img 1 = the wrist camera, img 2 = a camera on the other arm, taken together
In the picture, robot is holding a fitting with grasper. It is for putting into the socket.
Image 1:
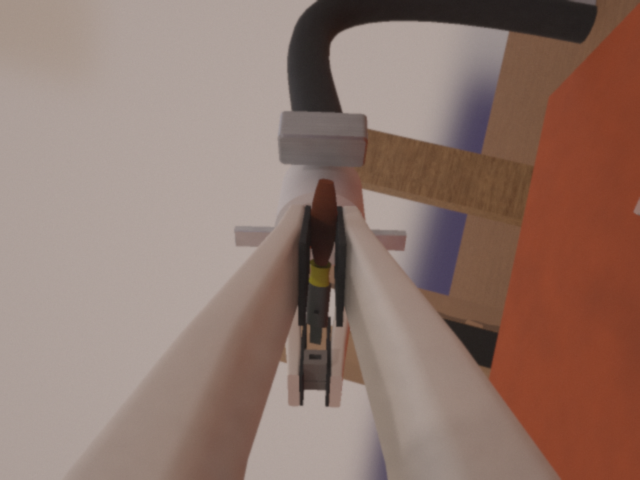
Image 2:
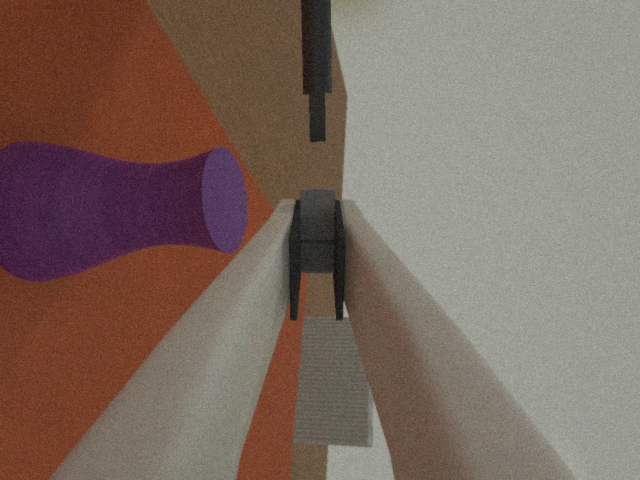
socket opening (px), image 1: [315, 356]
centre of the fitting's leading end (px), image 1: [315, 342]
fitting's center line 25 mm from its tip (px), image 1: [317, 306]
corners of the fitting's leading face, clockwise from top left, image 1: [310, 338], [321, 341], [320, 345], [309, 342]
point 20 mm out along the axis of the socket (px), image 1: [315, 330]
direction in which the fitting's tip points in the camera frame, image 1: [-0.04, 0.67, 0.74]
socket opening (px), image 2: [317, 189]
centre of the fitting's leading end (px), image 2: [318, 141]
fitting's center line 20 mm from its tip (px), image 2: [317, 68]
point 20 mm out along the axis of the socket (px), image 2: [318, 116]
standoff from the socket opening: 13 mm
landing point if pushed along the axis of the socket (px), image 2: [318, 188]
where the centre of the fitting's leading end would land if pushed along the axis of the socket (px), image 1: [315, 359]
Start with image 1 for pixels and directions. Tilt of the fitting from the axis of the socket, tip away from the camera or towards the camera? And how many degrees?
2 degrees away
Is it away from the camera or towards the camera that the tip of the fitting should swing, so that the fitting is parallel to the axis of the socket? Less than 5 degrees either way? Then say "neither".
neither
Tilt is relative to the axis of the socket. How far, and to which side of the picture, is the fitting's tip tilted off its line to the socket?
2° to the left
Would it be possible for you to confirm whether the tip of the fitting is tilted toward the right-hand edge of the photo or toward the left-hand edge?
It is tilted toward the left-hand edge.
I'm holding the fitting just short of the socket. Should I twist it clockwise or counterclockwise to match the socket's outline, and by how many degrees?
Counterclockwise, 11 degrees.
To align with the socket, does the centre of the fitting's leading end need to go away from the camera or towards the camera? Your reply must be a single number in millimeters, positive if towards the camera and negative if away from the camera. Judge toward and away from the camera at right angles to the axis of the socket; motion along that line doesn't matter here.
-1
